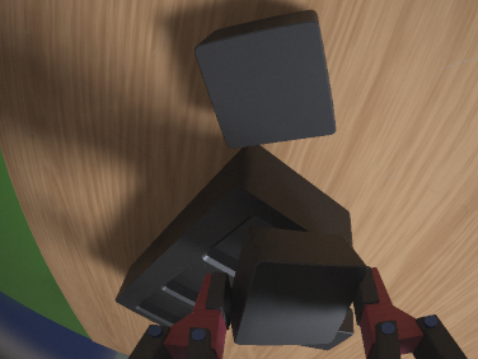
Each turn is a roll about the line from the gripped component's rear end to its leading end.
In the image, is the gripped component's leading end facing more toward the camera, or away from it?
Away
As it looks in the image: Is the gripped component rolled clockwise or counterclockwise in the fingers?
Clockwise
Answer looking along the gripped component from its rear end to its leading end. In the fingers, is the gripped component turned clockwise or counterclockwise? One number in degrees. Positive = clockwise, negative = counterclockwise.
18
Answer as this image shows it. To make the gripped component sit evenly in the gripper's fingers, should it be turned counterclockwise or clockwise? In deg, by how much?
18 deg counterclockwise
